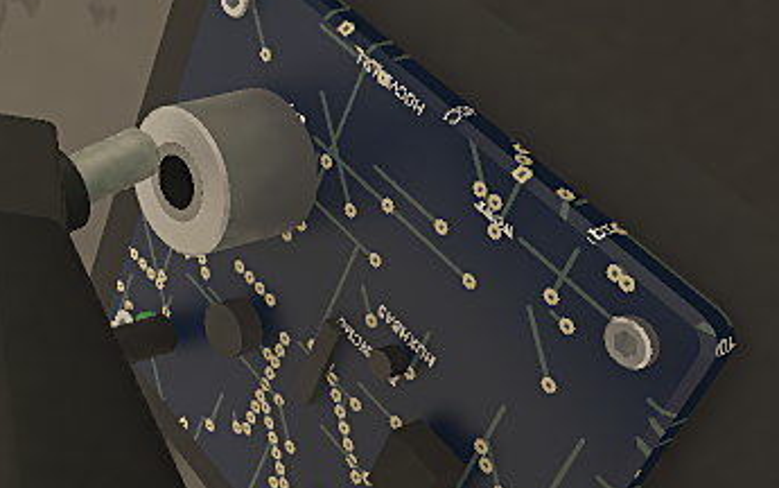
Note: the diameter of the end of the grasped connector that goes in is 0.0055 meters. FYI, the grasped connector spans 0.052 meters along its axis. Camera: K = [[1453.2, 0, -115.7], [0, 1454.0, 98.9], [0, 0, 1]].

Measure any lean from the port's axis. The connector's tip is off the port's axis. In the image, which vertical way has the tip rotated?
Up
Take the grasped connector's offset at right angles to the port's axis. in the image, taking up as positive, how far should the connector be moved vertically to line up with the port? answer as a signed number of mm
-4.0 mm
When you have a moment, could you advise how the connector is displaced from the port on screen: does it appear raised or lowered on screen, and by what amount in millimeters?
Raised, 4.0 mm
